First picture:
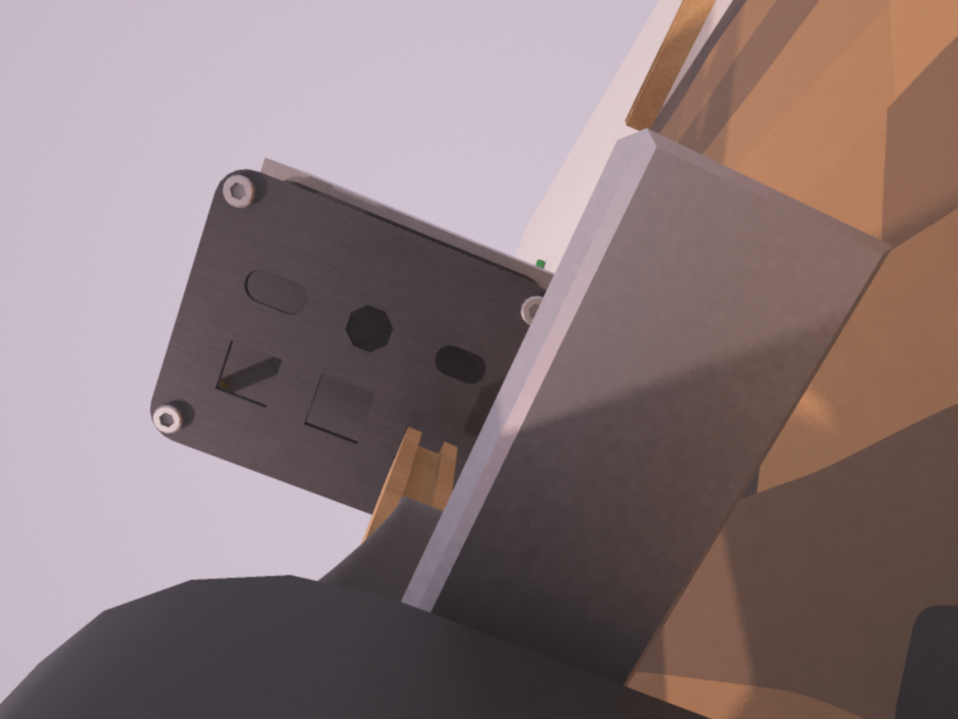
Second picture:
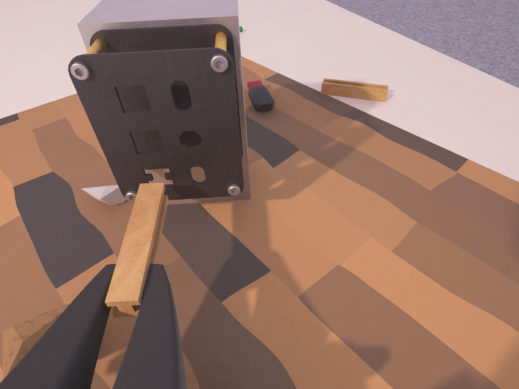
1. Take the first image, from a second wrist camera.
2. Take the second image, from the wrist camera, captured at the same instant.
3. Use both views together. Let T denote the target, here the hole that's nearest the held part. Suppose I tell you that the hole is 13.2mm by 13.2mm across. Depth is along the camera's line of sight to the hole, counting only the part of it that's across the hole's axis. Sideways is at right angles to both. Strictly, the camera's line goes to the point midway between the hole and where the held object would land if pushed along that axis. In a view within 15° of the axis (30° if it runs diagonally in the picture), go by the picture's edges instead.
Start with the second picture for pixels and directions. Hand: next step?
It's lined up and straight, so push it straight in.
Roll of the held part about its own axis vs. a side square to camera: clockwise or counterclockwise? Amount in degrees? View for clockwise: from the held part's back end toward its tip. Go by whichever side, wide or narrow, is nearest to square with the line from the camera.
counterclockwise, 22°
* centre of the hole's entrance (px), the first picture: (428, 443)
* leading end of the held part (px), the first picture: (423, 459)
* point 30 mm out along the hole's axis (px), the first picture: (415, 495)
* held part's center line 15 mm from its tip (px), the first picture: (415, 487)
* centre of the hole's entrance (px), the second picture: (158, 177)
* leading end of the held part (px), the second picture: (154, 191)
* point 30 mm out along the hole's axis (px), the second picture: (148, 220)
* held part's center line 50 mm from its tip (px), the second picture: (133, 279)
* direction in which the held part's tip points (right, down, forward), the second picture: [-0.06, -0.69, 0.72]
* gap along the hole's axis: 10.8 mm
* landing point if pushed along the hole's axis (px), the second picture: (158, 177)
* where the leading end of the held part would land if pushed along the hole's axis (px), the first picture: (427, 443)
